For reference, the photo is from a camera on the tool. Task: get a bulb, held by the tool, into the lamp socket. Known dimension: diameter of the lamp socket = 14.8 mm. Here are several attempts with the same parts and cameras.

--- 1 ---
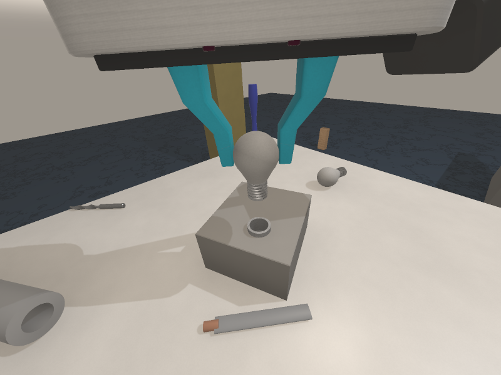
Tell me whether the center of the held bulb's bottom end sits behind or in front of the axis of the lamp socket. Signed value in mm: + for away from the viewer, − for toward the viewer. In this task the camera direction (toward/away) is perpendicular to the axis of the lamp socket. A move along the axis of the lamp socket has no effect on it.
0

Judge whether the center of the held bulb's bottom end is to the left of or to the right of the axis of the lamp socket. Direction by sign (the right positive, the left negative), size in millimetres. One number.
0

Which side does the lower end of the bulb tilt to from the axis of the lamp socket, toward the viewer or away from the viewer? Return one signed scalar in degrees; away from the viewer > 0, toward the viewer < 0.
0.0

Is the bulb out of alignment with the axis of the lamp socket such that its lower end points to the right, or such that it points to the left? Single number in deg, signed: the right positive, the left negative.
0.0
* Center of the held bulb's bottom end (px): [257, 195]

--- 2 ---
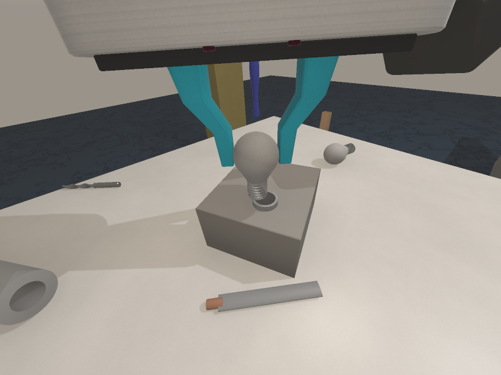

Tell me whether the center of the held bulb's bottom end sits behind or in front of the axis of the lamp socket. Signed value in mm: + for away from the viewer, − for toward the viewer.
1

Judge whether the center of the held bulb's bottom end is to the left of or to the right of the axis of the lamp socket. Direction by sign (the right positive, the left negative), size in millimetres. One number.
-5

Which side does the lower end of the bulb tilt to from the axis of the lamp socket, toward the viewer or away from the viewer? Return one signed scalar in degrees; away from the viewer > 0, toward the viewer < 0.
0.0

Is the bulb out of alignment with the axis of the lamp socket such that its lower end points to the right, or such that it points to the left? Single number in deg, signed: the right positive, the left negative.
0.0
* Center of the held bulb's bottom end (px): [257, 194]

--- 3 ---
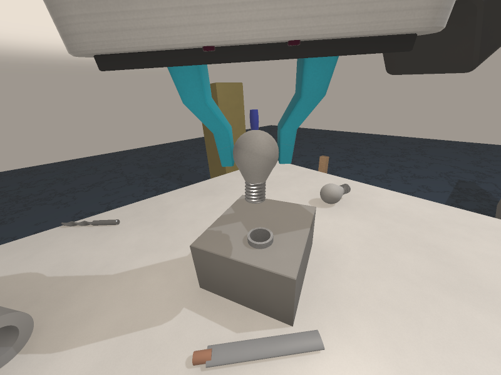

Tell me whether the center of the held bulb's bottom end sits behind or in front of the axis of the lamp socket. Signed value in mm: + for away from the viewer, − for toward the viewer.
4

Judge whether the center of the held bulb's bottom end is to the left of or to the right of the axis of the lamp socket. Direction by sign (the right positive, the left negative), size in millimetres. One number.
-2

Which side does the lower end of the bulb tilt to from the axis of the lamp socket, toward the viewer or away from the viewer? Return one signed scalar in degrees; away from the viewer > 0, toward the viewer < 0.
-5.2

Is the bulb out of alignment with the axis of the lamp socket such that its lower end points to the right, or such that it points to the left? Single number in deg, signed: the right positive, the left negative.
-3.5
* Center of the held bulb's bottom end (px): [255, 199]

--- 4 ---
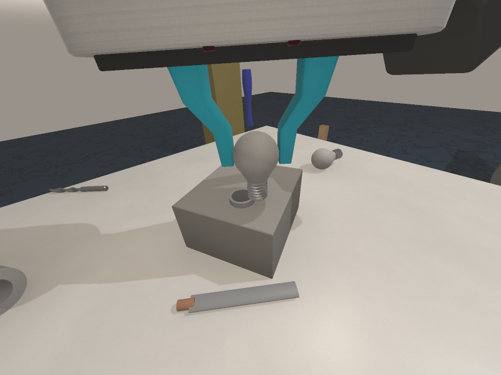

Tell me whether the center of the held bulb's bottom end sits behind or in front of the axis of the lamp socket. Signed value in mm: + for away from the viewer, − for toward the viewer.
-2

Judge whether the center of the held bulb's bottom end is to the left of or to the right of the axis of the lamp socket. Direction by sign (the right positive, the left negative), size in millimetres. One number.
11

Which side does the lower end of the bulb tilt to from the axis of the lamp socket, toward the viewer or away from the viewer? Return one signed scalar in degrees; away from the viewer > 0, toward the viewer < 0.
0.0

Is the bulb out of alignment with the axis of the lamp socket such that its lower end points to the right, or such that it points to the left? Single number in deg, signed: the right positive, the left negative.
0.0
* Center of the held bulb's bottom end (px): [257, 195]

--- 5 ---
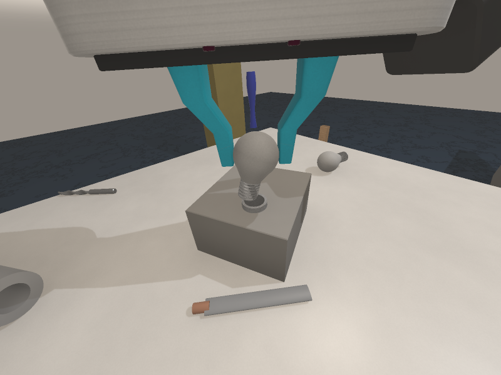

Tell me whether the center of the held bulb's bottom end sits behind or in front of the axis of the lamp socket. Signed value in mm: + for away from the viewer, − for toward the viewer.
-1

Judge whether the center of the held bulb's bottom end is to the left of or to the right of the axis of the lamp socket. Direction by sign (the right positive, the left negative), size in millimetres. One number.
-5

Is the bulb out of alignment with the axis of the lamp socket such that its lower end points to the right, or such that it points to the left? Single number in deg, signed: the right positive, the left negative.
-13.2
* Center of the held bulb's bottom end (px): [247, 195]

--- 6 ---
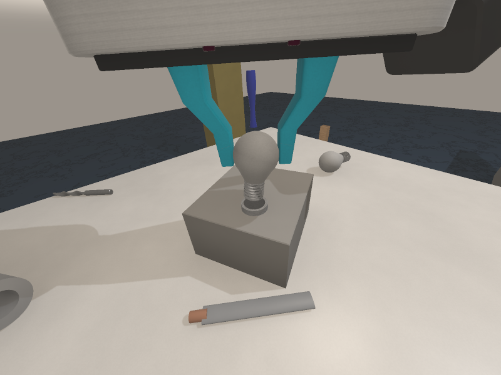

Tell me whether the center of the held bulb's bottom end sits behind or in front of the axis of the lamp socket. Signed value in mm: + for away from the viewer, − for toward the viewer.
4

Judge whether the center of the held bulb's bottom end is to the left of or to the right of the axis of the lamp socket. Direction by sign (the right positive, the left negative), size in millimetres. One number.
0

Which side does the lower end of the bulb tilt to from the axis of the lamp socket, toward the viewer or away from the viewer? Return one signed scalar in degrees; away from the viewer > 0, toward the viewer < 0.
0.1

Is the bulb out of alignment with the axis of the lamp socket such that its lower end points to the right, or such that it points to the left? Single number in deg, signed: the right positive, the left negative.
-5.4
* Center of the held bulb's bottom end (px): [253, 195]

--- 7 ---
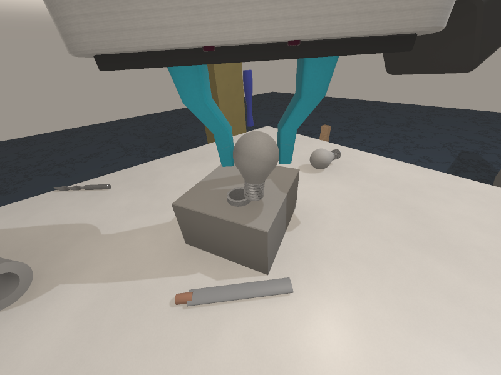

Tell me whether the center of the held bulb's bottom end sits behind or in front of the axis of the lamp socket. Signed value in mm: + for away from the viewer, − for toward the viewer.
-6

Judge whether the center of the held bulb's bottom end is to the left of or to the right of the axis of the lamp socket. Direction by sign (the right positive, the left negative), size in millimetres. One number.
10

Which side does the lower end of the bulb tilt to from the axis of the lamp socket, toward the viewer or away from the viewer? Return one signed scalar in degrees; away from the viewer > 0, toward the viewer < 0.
0.9

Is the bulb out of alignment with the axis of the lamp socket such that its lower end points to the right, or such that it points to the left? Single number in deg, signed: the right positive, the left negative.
-5.0
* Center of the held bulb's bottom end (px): [253, 195]

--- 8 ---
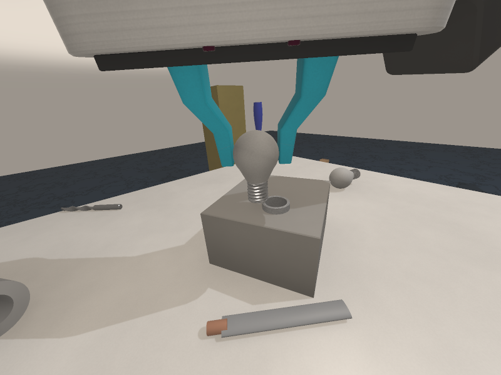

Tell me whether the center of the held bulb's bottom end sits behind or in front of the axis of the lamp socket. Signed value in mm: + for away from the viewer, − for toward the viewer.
2

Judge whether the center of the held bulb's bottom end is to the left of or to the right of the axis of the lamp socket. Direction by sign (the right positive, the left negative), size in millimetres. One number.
-12

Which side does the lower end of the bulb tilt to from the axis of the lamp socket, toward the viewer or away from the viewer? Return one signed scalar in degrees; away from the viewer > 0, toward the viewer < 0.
-0.1

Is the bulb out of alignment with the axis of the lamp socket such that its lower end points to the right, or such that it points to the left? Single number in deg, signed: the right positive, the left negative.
0.4
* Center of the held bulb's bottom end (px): [258, 198]
